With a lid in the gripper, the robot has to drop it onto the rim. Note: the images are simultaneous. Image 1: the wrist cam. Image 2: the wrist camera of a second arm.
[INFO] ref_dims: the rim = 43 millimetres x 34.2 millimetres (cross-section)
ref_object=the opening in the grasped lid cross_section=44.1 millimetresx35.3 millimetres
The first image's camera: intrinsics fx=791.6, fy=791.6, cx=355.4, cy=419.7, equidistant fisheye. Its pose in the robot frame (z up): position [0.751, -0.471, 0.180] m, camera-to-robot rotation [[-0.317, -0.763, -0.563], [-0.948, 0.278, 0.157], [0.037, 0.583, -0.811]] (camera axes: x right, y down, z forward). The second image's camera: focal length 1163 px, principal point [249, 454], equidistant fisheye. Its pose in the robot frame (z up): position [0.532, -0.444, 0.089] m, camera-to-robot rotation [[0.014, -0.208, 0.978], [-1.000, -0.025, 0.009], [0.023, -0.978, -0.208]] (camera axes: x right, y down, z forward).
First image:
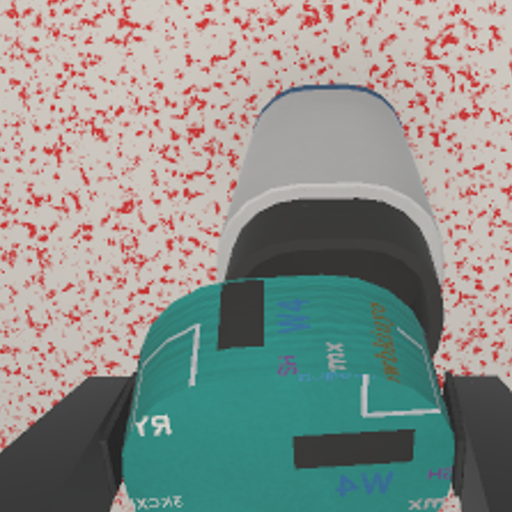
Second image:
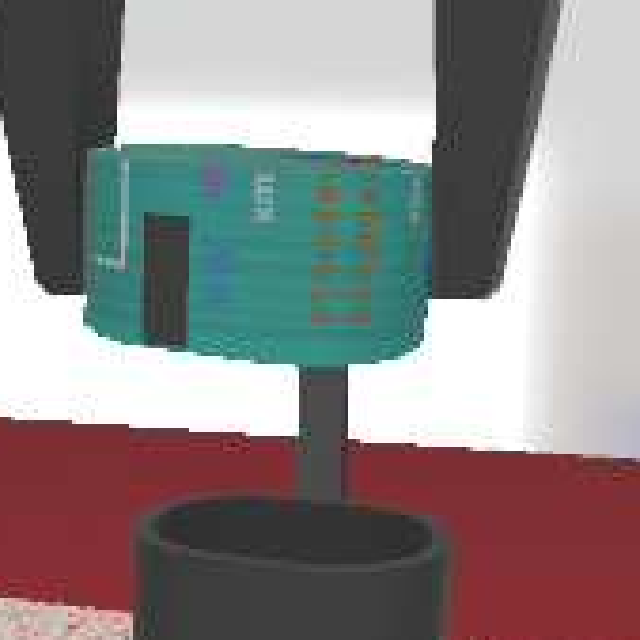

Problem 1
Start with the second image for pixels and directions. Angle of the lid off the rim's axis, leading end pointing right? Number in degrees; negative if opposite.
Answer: -1.4

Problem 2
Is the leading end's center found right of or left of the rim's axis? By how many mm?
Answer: Left, 5.9 mm

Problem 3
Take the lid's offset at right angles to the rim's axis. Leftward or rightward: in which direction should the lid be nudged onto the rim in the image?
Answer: Rightward

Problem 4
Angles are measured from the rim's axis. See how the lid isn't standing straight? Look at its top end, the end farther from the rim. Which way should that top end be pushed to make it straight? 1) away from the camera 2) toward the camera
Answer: 1

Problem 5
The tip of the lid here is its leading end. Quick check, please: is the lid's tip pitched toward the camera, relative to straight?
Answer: No

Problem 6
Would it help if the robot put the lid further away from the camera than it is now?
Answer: No

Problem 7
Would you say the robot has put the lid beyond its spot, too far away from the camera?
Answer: Yes
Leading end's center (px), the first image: [284, 375]
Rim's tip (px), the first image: [331, 322]
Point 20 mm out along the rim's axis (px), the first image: [333, 378]
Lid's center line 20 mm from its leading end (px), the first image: [289, 464]
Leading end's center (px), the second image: [254, 326]
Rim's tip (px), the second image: [292, 527]
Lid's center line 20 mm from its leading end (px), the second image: [261, 179]
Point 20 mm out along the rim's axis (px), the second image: [297, 379]
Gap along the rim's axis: 26.1 mm
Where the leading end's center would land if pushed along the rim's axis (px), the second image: [249, 513]
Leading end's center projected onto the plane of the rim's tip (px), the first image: [290, 301]
